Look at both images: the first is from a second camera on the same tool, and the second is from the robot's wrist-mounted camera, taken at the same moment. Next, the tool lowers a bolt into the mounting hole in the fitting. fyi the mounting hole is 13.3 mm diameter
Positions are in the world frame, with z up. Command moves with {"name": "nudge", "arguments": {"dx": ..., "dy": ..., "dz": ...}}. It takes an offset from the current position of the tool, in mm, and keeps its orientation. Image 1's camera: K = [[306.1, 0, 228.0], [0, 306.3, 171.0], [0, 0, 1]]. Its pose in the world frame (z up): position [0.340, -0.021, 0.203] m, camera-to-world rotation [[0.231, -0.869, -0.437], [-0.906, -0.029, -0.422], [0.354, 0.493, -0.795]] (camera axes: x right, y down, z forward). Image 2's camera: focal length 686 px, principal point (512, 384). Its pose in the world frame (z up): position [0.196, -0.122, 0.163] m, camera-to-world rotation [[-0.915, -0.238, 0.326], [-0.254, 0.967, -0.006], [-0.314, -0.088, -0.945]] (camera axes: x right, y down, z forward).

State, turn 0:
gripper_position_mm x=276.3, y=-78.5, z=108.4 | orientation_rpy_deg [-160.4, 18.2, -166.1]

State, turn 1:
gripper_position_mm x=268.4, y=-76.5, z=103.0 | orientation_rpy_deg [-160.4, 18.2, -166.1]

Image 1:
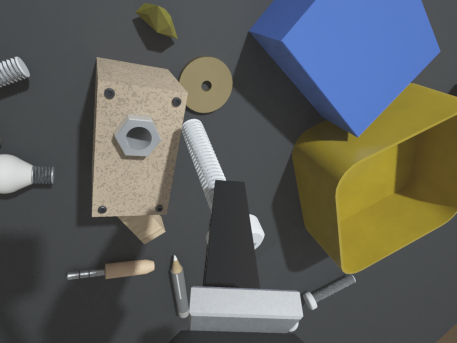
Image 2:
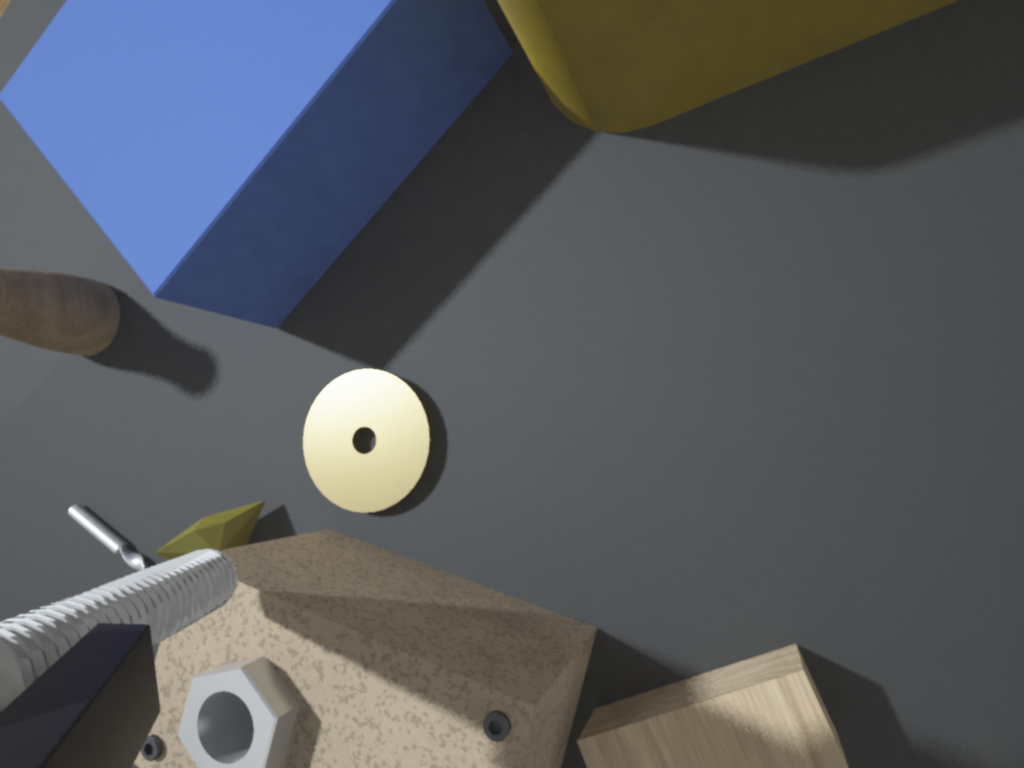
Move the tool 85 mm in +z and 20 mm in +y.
{"name": "nudge", "arguments": {"dx": 0.0, "dy": 20.0, "dz": 85.0}}
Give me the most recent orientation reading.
[-160.4, 18.2, -166.1]
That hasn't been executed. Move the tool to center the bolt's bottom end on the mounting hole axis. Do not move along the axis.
{"name": "nudge", "arguments": {"dx": -10.2, "dy": 26.3, "dz": 0.0}}
